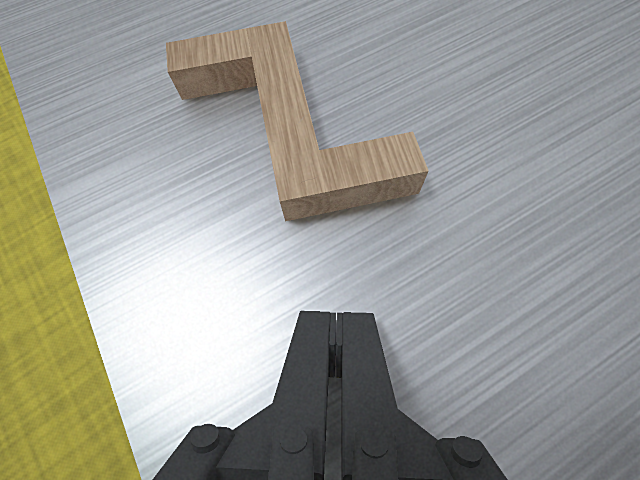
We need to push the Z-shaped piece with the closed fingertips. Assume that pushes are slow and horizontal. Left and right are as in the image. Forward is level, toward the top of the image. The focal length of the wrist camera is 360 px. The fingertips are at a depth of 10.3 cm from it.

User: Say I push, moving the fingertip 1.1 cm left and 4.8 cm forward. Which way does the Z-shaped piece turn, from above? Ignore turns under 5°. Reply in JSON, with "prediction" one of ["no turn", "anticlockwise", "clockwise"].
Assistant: {"prediction": "no turn"}

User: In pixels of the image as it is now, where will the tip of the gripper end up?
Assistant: (300, 185)

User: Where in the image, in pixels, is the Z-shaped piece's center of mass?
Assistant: (285, 114)

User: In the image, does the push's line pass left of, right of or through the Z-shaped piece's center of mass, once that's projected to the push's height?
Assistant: Through it

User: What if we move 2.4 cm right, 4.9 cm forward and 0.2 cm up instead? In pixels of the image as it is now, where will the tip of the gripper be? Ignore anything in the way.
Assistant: (405, 175)

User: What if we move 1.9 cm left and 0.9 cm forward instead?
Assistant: (272, 296)

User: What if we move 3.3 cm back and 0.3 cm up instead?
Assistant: (338, 466)
